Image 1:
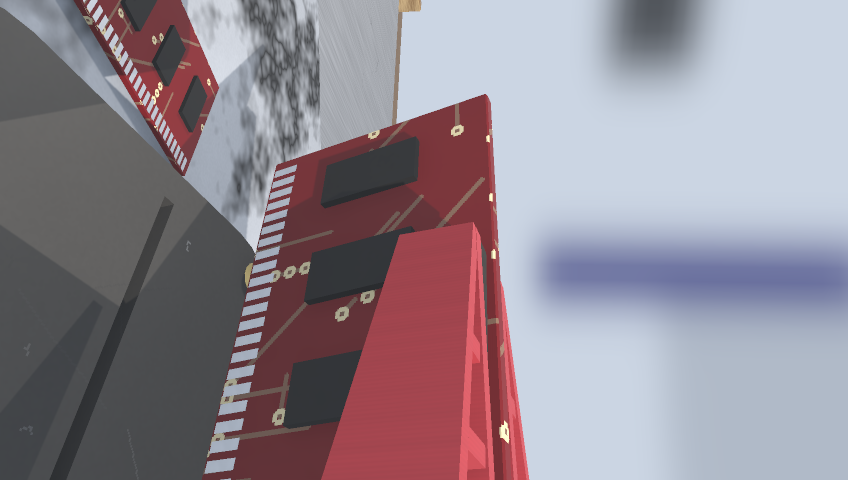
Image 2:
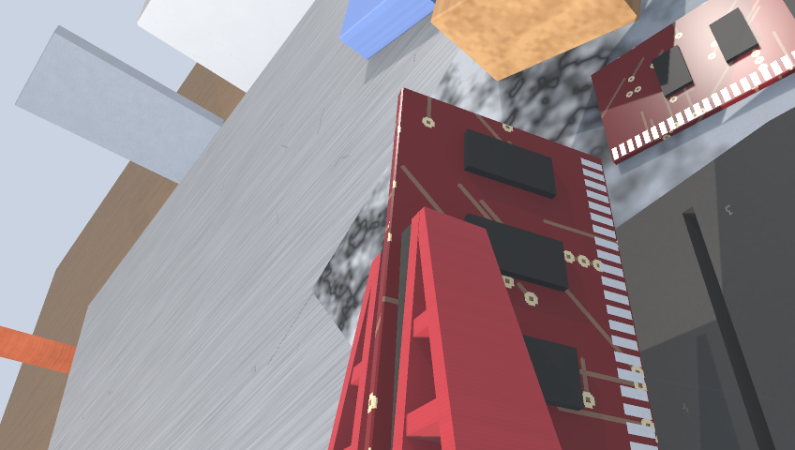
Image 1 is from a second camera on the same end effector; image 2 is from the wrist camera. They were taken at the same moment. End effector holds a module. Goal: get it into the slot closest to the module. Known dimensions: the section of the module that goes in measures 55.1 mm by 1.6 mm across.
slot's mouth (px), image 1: (100, 373)
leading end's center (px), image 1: (238, 342)
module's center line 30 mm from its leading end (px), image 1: (479, 289)
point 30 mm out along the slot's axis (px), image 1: (312, 348)
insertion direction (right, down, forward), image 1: [-0.94, 0.16, 0.31]
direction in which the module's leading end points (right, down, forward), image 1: [-0.91, 0.23, 0.35]
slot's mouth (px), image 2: (743, 377)
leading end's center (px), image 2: (631, 330)
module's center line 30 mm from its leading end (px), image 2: (401, 269)
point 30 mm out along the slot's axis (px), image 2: (562, 330)
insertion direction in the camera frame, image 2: [0.89, 0.27, 0.36]
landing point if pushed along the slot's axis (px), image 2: (741, 360)
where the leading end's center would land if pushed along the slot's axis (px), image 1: (109, 358)
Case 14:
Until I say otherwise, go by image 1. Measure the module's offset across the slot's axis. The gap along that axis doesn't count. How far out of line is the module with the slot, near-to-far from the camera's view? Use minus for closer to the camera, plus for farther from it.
+1.4 mm
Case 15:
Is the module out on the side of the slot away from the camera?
Yes
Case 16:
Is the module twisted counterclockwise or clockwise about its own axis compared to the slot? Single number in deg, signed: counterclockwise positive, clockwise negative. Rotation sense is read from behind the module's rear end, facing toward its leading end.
0
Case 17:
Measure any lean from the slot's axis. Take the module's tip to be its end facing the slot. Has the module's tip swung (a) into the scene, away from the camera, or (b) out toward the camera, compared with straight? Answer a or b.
a
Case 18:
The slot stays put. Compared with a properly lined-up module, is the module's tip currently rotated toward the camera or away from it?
The tip is rotated 3° away from the camera.
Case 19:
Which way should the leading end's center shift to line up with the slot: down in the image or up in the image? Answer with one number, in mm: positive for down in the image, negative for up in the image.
1.7
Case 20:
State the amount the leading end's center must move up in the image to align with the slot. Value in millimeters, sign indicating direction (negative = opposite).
-1.7
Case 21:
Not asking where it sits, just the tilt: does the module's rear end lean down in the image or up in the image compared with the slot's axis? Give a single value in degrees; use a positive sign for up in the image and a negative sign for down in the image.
4
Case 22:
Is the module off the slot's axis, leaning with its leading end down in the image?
yes
